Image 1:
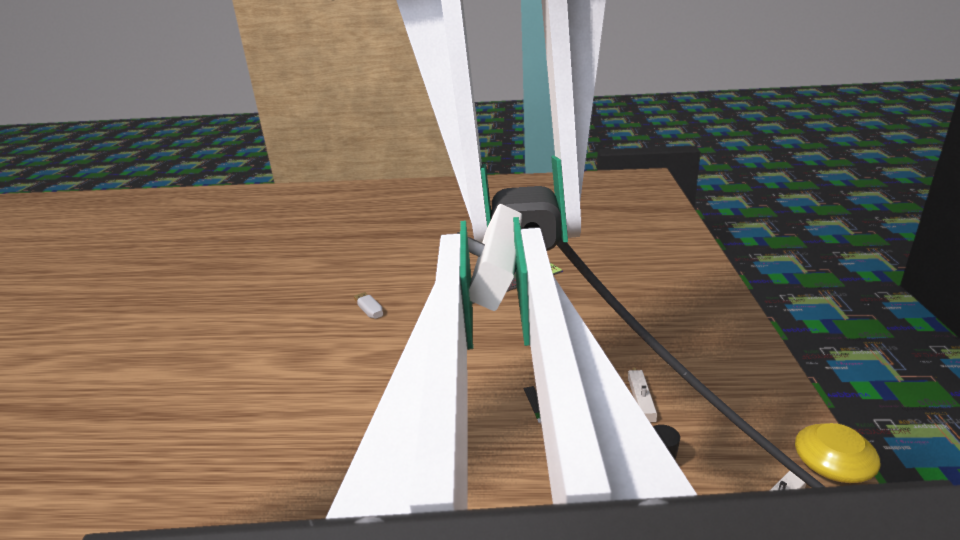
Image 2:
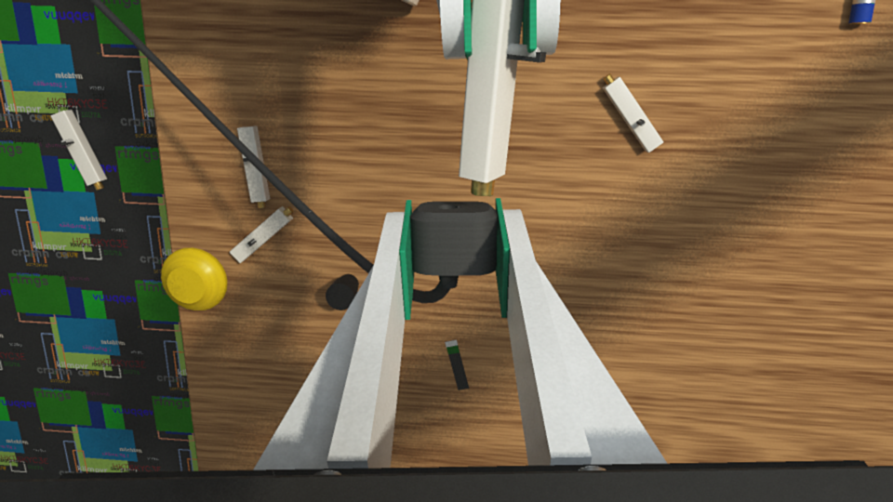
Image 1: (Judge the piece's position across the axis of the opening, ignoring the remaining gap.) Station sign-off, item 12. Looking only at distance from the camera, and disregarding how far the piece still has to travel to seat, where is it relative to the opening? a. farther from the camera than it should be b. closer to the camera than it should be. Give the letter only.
b

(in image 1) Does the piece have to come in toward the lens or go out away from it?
out

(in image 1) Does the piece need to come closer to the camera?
No.

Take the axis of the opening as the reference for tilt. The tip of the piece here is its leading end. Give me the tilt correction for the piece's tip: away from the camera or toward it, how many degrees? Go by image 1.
Toward the camera, 7°

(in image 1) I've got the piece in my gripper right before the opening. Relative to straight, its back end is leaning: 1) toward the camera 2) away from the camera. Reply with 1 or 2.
1

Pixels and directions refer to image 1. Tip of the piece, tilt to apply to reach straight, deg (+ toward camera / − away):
7°

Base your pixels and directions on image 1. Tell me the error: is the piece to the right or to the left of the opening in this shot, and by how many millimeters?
To the left, 8.1 millimeters

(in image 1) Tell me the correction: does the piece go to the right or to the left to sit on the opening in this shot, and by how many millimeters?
To the right, 8.1 millimeters

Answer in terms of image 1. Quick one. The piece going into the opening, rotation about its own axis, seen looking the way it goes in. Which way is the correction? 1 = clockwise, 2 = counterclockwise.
2

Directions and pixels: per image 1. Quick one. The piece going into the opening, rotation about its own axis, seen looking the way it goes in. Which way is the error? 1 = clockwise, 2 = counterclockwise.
1

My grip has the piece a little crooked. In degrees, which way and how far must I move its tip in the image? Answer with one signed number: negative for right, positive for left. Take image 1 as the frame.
4°

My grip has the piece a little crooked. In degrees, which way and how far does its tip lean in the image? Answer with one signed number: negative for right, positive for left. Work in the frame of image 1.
-4°
